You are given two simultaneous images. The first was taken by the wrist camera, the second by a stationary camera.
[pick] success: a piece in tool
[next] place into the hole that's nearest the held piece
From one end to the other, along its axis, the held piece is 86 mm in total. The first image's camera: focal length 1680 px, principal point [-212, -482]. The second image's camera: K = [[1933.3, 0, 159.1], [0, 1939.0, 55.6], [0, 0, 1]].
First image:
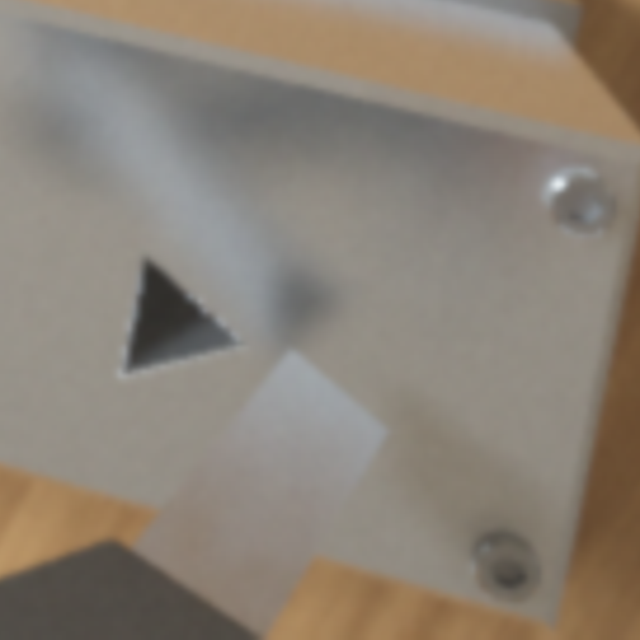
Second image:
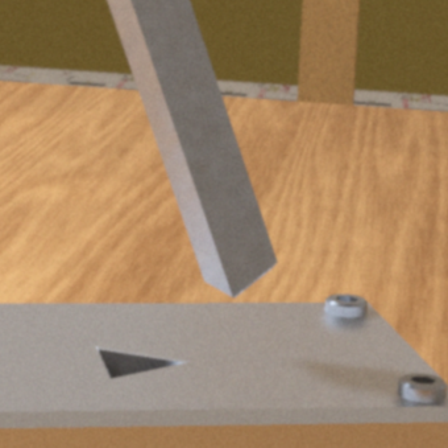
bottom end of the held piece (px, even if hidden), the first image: [324, 410]
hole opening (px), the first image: [170, 325]
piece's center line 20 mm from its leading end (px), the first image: [251, 515]
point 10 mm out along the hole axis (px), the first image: [173, 381]
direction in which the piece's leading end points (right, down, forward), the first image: [0.54, 0.06, 0.84]
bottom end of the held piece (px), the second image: [239, 283]
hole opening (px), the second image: [132, 362]
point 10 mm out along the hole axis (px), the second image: [136, 279]
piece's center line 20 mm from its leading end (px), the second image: [186, 127]
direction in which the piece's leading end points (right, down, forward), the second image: [0.32, 0.93, 0.21]
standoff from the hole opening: 9.3 mm
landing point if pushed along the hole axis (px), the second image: [235, 359]
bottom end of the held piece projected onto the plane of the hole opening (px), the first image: [312, 356]
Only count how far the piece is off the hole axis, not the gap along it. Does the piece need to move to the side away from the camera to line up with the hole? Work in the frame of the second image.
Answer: No
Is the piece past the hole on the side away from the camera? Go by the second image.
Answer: Yes
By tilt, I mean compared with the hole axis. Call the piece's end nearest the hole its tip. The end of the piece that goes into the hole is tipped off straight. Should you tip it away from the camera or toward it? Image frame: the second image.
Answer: toward
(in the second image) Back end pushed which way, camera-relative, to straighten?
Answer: Away from the camera.
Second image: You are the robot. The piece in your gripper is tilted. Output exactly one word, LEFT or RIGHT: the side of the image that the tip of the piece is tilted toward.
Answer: RIGHT
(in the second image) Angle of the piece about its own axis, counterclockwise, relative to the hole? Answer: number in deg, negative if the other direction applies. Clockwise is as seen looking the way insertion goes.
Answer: 10
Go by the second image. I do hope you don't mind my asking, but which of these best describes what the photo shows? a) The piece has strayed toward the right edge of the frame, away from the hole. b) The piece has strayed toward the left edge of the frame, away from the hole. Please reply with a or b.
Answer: a
